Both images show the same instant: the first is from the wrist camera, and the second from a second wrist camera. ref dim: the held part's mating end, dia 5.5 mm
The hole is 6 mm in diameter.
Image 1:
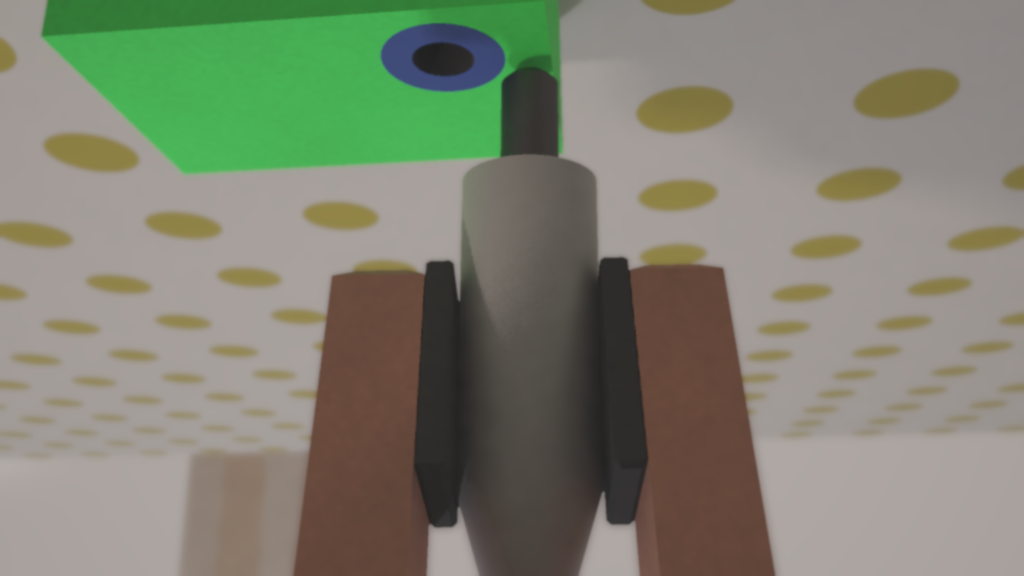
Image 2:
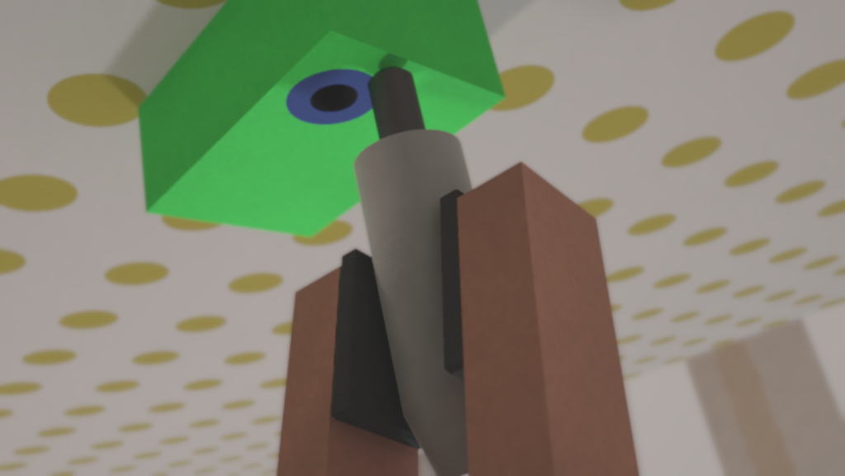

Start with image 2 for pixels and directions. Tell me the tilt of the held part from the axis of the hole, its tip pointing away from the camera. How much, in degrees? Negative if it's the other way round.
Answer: -2
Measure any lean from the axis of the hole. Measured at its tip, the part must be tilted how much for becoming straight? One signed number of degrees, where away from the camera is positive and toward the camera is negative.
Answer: +2°
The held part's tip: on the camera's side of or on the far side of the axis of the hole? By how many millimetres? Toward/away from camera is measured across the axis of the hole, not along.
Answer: camera's side, 4.4 mm
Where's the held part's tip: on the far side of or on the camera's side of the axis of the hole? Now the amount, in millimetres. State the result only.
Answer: camera's side, 4.4 mm
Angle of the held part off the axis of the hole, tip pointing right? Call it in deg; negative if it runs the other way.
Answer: 0
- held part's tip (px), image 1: [529, 77]
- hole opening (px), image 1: [443, 59]
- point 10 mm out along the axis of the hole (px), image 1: [441, 154]
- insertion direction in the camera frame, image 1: [-0.01, -0.95, 0.31]
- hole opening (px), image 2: [334, 98]
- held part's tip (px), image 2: [389, 76]
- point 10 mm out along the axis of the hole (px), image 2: [347, 168]
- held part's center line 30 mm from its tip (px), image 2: [444, 317]
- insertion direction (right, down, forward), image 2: [-0.20, -0.91, 0.37]
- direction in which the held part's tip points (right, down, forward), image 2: [-0.21, -0.92, 0.34]
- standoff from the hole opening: 1.4 mm
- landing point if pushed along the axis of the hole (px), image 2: [386, 66]
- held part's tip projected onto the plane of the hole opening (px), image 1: [529, 64]
